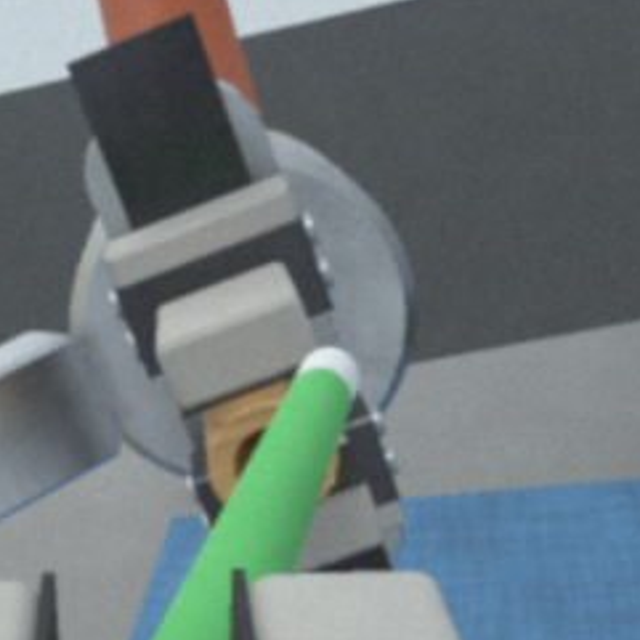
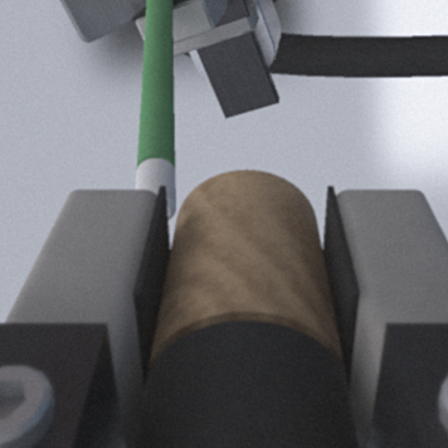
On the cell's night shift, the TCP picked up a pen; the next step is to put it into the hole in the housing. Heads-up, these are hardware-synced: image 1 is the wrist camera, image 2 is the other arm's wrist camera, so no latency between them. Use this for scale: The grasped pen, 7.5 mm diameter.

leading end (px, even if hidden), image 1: (330, 375)
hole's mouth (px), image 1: (273, 464)
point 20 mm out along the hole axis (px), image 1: (285, 514)
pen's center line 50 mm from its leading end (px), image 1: (272, 505)
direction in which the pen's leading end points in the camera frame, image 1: [0.23, -0.33, 0.92]
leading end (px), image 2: (155, 213)
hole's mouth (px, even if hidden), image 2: (246, 229)
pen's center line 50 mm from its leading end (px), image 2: (158, 66)
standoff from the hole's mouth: 2.1 cm
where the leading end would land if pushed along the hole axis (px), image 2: (135, 295)
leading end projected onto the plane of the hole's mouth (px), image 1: (312, 335)

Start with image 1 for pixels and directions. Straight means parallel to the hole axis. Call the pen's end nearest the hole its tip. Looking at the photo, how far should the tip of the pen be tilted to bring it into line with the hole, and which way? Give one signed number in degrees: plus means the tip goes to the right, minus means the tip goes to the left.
-12°

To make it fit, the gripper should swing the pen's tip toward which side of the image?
Left

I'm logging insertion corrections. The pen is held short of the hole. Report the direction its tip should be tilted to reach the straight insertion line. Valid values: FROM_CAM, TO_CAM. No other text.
TO_CAM

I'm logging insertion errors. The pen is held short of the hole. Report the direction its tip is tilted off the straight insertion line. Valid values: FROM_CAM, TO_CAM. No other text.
FROM_CAM

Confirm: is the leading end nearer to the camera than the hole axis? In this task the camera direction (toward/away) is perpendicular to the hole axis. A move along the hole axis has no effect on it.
yes

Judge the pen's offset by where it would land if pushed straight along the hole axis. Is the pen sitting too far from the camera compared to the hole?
No

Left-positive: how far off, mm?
-11 mm

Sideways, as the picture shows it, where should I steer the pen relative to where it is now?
Further left

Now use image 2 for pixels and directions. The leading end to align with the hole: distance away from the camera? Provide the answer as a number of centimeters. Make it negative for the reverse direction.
-1.4

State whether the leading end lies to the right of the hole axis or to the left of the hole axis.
left
